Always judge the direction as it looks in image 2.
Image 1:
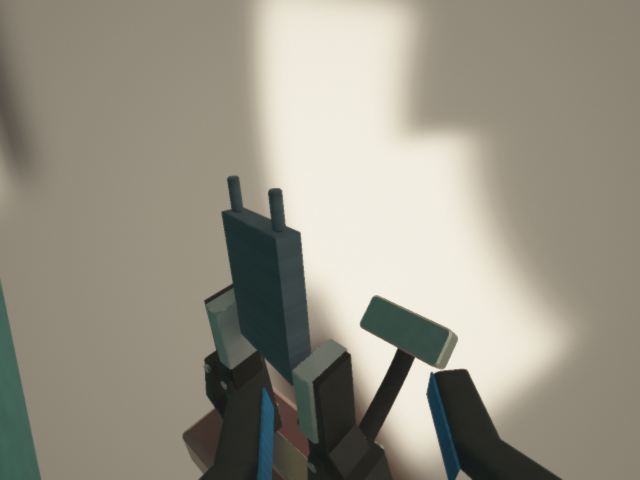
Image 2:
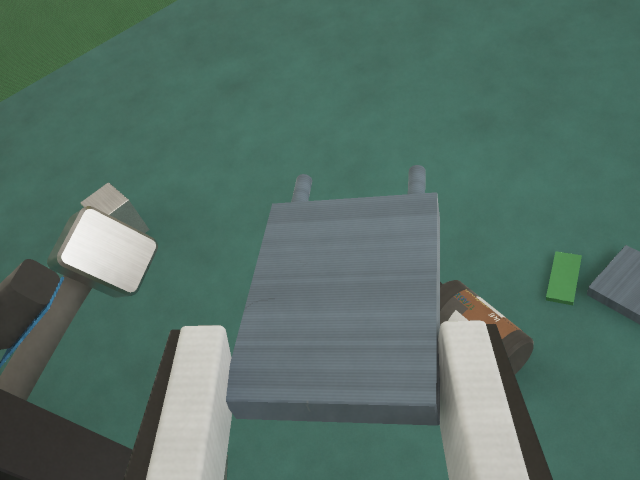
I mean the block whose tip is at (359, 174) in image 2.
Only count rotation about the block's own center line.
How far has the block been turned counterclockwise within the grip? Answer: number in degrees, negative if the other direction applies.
+11
